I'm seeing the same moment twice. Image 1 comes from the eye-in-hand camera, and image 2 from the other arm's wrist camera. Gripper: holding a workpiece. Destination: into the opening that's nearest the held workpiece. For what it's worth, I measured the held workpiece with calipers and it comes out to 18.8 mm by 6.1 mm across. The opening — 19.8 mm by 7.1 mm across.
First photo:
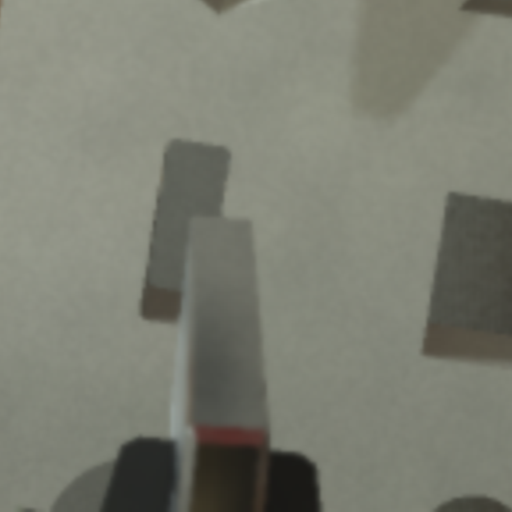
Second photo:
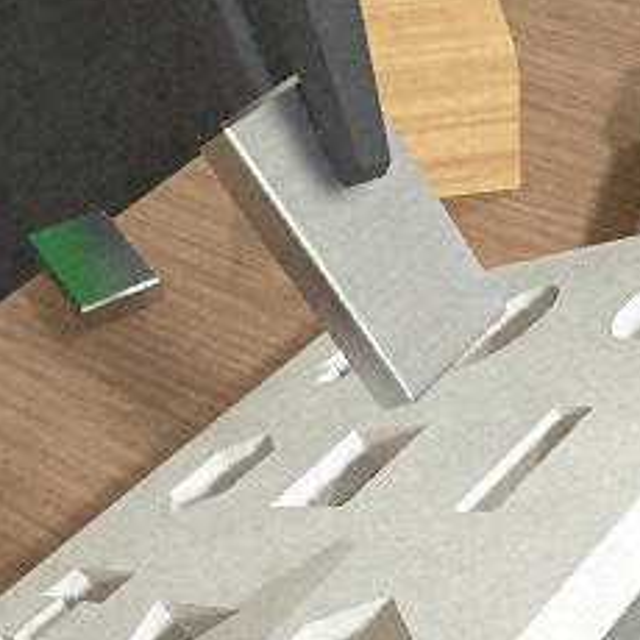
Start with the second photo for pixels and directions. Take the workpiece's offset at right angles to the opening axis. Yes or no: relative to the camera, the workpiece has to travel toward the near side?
Yes
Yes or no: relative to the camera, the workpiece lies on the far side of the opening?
Yes
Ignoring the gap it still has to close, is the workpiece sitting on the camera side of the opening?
No
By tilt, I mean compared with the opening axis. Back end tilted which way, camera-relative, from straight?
Away from the camera.
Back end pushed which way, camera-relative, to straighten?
Toward the camera.
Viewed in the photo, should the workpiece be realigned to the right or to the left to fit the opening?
Right
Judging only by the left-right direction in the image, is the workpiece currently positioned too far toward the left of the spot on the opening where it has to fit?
Yes
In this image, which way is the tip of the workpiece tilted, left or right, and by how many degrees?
Right, 3.2 degrees
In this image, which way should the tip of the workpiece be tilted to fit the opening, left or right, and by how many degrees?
Left, 3.2 degrees
